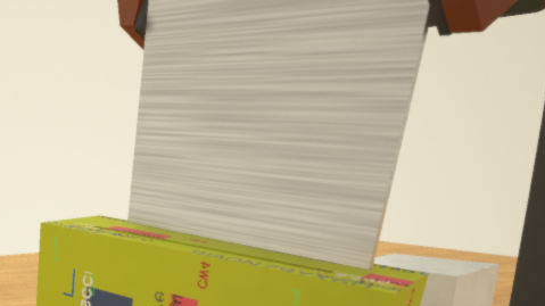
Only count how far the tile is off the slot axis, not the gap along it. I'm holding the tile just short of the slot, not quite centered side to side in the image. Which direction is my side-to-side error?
Rightward.
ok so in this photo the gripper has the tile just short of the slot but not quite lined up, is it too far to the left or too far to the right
too far to the right
